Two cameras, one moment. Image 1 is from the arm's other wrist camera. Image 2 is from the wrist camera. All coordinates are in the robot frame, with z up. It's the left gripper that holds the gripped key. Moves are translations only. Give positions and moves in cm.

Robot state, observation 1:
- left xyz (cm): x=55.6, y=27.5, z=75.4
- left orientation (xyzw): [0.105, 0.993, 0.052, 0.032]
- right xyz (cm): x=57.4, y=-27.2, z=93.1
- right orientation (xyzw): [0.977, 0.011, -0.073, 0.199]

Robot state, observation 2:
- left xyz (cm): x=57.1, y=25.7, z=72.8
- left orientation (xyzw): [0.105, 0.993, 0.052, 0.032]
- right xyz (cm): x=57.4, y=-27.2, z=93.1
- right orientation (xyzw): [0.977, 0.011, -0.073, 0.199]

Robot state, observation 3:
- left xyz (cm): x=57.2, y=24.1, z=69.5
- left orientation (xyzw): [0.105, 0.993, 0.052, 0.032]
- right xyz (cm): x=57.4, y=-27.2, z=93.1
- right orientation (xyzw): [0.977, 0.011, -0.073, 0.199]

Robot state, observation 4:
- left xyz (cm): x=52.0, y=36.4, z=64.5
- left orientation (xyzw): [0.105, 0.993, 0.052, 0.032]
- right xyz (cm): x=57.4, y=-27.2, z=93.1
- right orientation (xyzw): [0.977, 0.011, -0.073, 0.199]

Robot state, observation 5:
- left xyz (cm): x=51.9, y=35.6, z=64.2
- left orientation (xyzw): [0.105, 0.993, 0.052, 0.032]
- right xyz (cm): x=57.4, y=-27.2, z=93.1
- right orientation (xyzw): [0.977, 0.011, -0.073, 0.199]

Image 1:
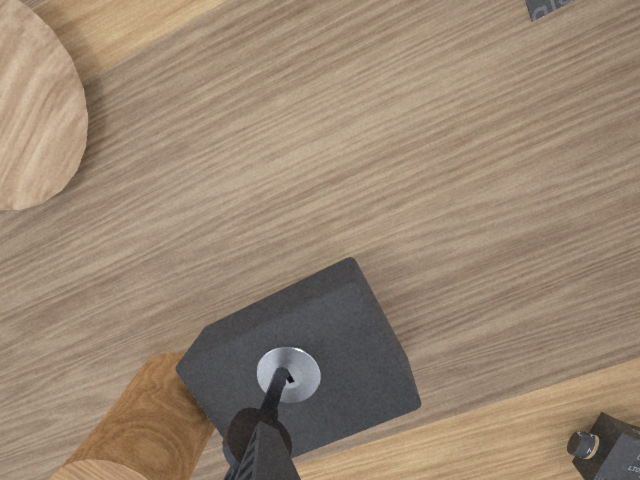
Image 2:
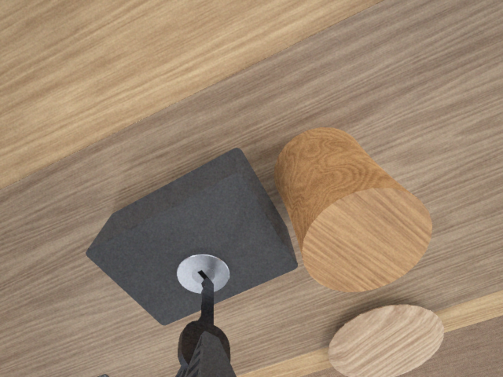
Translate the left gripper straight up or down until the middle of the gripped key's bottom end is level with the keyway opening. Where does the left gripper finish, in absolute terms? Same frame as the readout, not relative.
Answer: x=51.9, y=35.6, z=64.2
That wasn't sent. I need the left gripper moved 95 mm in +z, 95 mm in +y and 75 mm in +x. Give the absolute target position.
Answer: x=59.4, y=45.1, z=73.7
